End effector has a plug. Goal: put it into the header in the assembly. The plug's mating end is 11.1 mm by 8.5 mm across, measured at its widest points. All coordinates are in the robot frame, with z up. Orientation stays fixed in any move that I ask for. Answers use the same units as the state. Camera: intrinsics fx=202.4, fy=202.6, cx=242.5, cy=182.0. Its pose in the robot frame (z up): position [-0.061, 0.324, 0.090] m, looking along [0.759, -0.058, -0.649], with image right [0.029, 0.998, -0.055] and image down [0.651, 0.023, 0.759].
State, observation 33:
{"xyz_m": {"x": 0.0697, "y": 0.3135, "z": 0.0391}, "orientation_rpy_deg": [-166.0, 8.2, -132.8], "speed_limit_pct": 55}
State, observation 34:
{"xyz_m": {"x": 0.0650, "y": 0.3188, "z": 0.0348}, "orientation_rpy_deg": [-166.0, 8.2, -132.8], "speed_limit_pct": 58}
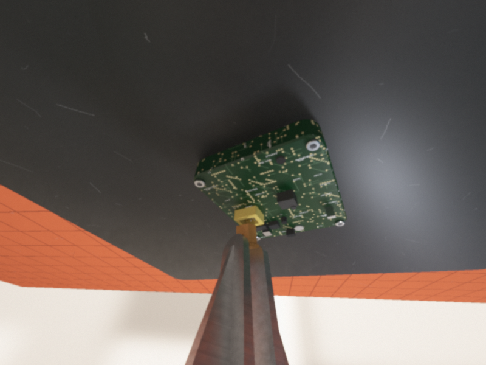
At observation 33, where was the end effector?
{"x": 0.0697, "y": 0.3135, "z": 0.0391}
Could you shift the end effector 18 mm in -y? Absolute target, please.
{"x": 0.0650, "y": 0.3008, "z": 0.0348}
